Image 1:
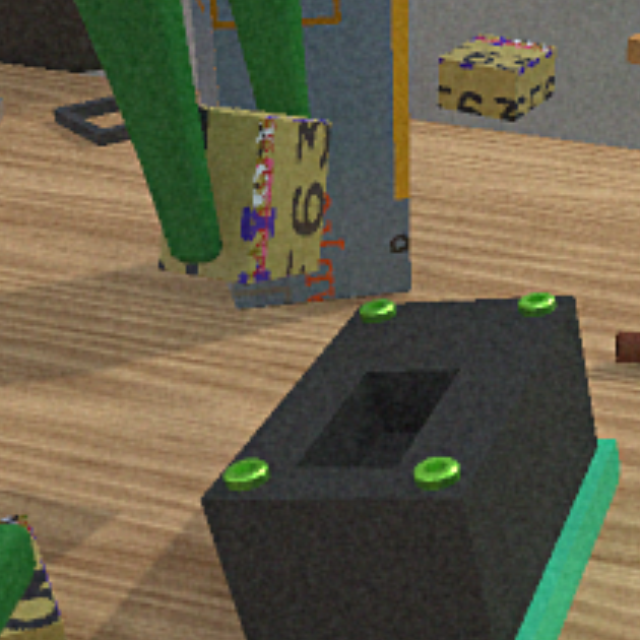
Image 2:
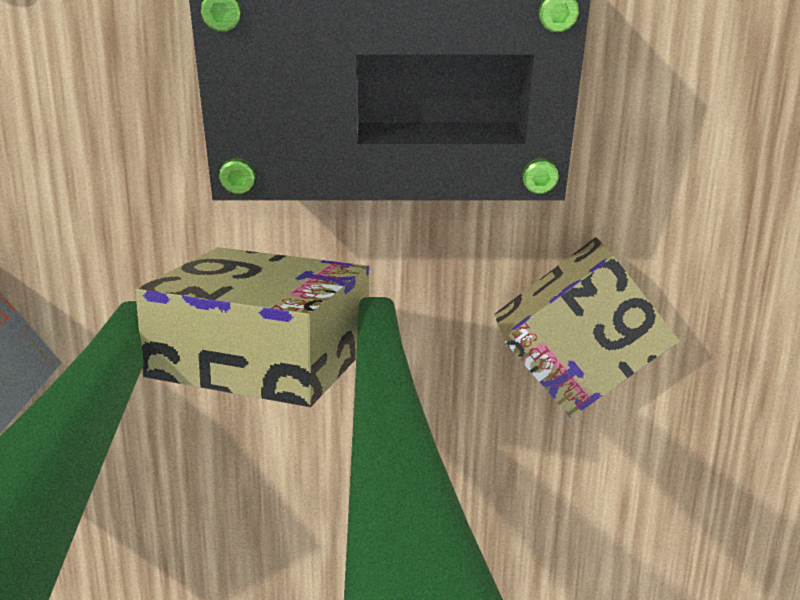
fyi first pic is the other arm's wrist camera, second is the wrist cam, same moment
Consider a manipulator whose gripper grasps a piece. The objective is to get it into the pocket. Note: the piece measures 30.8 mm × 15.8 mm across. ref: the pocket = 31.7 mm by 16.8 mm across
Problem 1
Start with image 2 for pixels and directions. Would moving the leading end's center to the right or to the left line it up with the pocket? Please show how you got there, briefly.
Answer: Leading end at [292, 295], pocket at [443, 100]
Gap along the axis ≈ 14.3 mm
Pushed straight in, it lands at [298, 259]
Its miss has a component of 139.7 px to the left
Scale that way ≈ 5.17 px/mm
Offset = 139.7 / 5.17 = 27.0 mm
So: Right
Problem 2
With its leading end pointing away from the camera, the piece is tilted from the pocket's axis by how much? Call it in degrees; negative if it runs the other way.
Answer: 12
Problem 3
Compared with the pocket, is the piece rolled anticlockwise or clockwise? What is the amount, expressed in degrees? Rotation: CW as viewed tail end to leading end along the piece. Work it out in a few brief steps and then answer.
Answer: Across its leading end, its midline runs from [291, 255] to [293, 334]
Matched to the pocket, that would run from [292, 255] to [292, 334]
So it's rolled about 1° anticlockwise
So: Anticlockwise, 1°
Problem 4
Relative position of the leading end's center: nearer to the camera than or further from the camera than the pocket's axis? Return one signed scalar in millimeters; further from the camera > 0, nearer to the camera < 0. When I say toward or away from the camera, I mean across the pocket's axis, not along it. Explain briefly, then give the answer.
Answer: Image 2: leading end at [292, 295], pocket at [443, 100]
Image 1: leading end at [242, 270], pocket at [380, 416]
Let g be the gap along the axis, d the offset away from image 2's camera, and s the offset to the right in image 2
s ≈ -27.0 mm
In image 2 it looks 28.8 mm out along the axis: 0.32 g + 0.91 d + 0.26 s = 28.8
In image 1 it looks 30.3 mm out along the axis: 0.9 g + 0.2 d - 0.38 s = 30.3
Solving: g = 14.7 mm, d = 34.2 mm
So: 34.2
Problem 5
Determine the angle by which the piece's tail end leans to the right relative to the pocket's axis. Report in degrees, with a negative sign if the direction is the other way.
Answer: -20
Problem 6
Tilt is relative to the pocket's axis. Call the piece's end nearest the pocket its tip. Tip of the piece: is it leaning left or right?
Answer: Right.
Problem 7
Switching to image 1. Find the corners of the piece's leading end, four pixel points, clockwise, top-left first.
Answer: [158, 269], [238, 258], [318, 271], [246, 285]
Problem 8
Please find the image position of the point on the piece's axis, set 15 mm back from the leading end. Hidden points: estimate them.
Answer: [249, 184]
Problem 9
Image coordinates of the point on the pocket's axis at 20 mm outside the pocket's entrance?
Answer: [352, 300]
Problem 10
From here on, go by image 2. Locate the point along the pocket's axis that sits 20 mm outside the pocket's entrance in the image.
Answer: [451, 140]
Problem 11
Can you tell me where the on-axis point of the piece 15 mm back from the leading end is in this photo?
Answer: [255, 322]
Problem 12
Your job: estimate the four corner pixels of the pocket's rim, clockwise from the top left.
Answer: [355, 54], [534, 54], [525, 143], [357, 143]
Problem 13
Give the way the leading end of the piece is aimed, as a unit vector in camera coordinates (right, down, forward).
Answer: [0.32, -0.31, 0.89]
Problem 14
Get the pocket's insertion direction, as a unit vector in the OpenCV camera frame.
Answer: [-0.01, -0.53, 0.85]
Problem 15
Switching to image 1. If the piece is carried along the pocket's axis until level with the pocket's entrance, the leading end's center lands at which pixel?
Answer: [263, 344]
